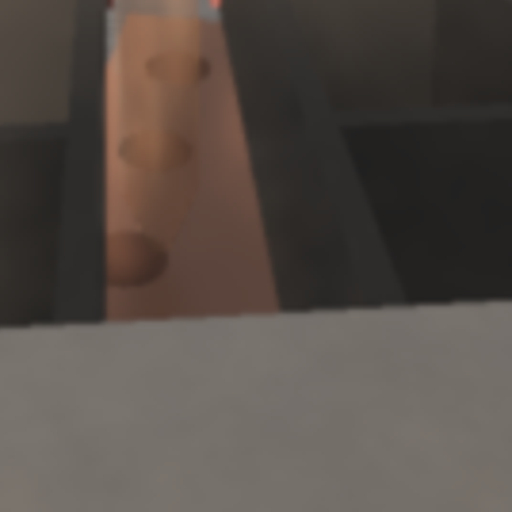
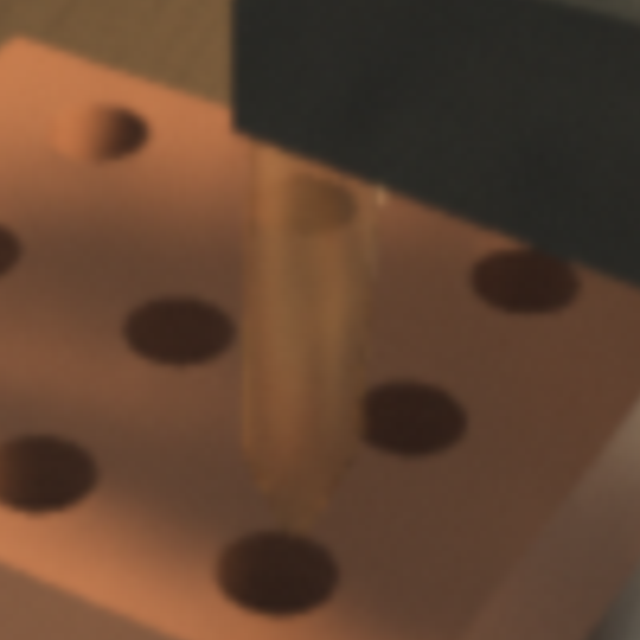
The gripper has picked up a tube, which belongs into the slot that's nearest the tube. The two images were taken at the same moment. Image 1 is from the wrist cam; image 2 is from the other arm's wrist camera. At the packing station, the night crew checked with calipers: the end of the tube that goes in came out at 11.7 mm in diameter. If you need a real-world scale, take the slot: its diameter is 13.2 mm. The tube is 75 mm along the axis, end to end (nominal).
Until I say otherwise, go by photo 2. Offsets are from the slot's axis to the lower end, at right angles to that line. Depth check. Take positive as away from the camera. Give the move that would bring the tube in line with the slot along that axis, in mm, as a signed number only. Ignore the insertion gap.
-5
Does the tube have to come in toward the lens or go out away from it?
in
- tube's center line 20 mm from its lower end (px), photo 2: [304, 365]
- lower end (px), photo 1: [160, 246]
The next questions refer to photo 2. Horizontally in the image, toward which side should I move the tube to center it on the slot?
The left.
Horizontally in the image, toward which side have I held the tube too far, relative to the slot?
The right.
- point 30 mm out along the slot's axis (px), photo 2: [302, 322]
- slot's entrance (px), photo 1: [125, 258]
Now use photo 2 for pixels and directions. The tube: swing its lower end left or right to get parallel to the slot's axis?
left
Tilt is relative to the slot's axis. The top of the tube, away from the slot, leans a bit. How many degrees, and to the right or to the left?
2° to the left
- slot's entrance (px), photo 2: [276, 573]
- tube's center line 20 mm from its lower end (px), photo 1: [158, 126]
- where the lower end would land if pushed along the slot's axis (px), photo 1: [160, 258]
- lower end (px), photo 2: [296, 526]
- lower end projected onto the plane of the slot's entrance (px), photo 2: [294, 541]
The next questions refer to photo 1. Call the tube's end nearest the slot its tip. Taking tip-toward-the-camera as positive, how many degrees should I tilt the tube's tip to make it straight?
-2 degrees
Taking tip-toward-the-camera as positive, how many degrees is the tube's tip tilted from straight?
2 degrees
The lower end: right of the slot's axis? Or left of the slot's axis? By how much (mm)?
5 mm right
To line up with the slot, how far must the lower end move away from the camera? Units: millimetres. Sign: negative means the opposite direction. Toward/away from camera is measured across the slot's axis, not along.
0
